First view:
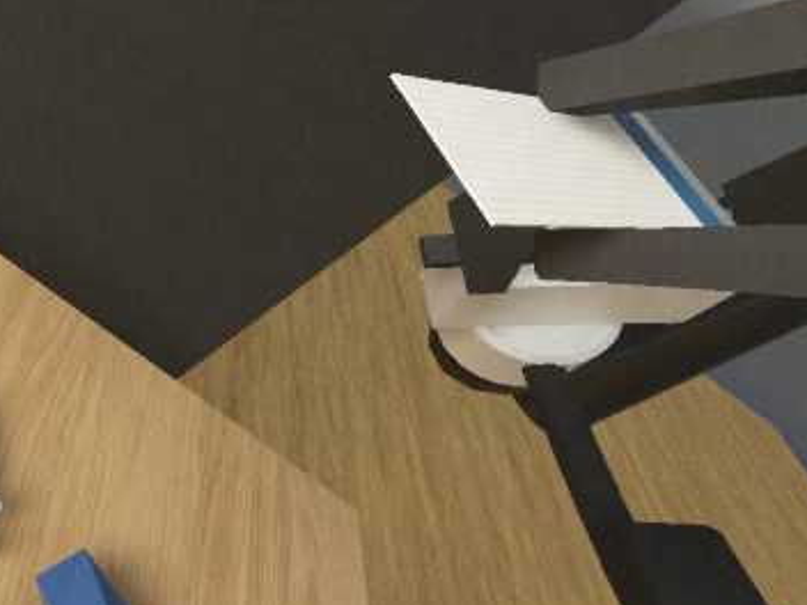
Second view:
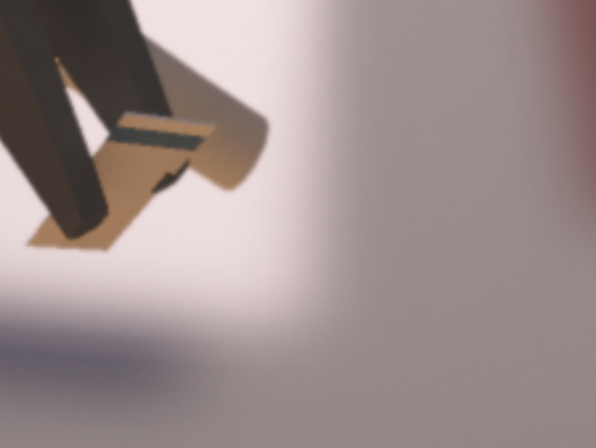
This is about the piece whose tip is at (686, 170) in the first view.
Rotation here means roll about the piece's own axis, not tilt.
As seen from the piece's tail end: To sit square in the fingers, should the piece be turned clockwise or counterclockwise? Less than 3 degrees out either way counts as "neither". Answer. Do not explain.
Clockwise
